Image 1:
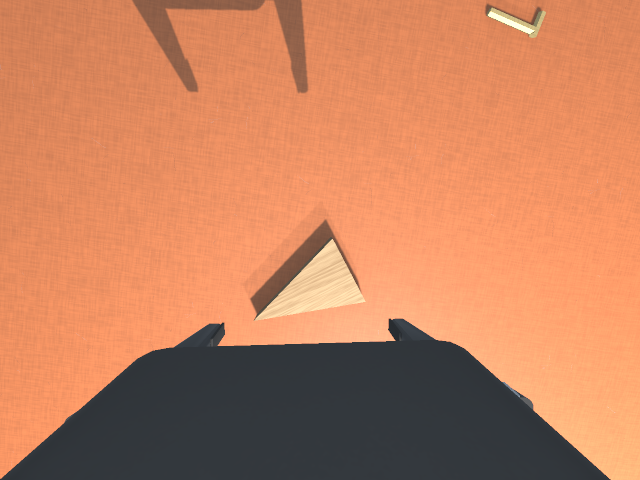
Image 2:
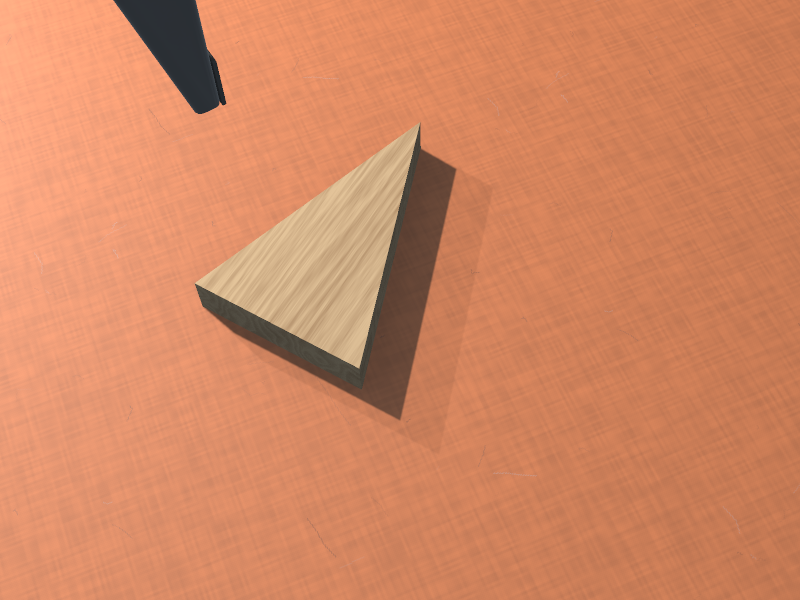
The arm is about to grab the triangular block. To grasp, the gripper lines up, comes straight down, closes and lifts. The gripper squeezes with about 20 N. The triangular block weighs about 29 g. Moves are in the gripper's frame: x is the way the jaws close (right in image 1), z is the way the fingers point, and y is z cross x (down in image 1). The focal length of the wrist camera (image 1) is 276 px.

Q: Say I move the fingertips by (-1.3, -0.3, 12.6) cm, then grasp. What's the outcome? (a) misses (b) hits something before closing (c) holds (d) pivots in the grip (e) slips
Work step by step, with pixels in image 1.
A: Open fingertips: (252, 264) and (334, 263)
Their height above the table: 0.7 cm
Way in: a finger hits the triangular block at (335, 262).
Answer: b
